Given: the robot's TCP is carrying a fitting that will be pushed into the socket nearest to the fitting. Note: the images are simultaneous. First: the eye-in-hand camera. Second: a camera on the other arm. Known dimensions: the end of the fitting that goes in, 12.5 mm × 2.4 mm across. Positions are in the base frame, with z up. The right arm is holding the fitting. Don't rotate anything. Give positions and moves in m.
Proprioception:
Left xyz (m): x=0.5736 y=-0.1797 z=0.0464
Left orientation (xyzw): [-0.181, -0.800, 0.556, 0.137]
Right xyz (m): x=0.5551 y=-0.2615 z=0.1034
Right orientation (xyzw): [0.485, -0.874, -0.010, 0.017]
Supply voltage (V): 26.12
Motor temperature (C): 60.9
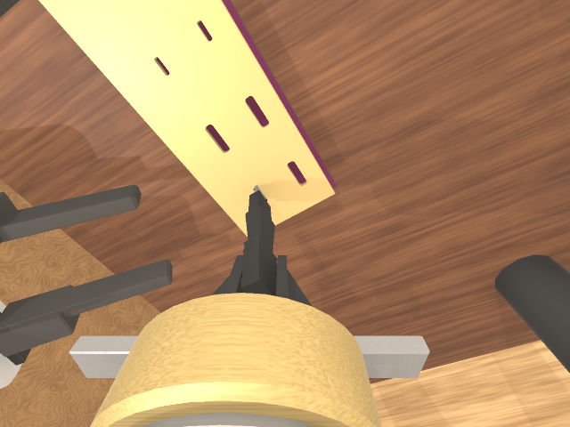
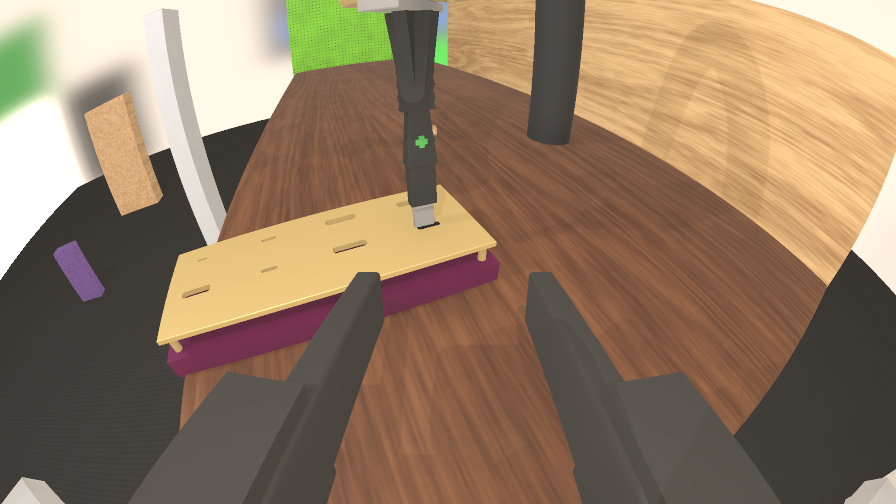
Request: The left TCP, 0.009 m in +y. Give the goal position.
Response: x=0.5736 y=-0.1707 z=0.0464

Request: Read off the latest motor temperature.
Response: 60.9 C

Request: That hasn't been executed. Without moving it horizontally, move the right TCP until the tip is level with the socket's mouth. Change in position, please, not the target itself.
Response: x=0.0000 y=0.0000 z=-0.0004
